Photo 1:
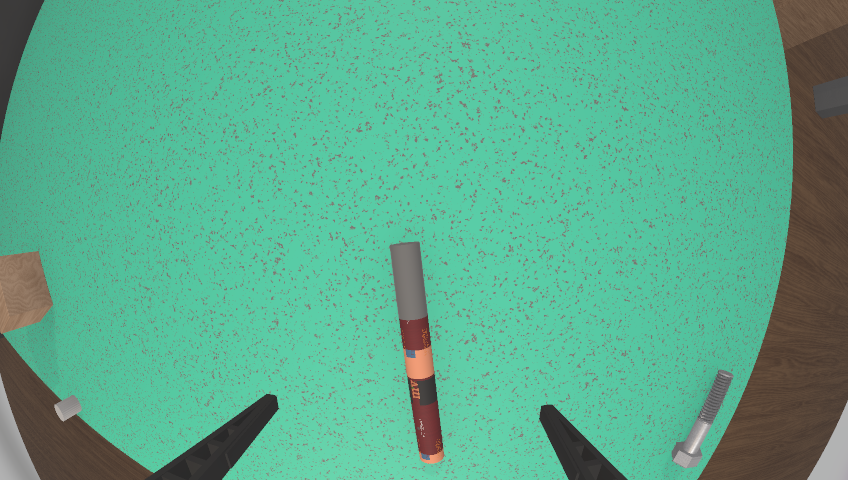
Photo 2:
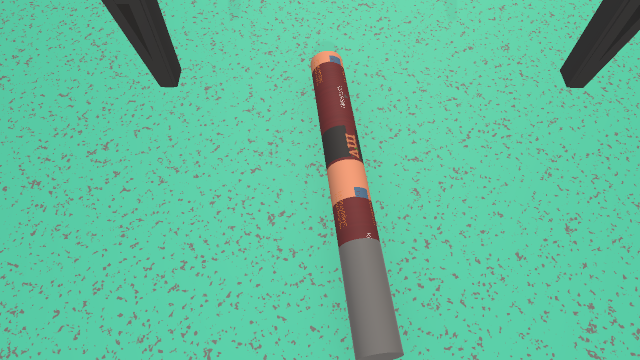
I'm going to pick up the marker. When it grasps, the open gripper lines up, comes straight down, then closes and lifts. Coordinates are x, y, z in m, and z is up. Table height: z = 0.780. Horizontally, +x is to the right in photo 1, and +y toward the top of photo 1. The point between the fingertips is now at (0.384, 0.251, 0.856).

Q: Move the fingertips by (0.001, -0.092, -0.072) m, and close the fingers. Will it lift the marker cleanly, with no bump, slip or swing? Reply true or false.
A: false

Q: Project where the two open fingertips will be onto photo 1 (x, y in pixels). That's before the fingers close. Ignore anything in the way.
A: (342, 459) and (494, 464)

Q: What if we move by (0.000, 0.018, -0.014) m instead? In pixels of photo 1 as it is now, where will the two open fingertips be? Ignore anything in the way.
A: (285, 351) and (535, 358)
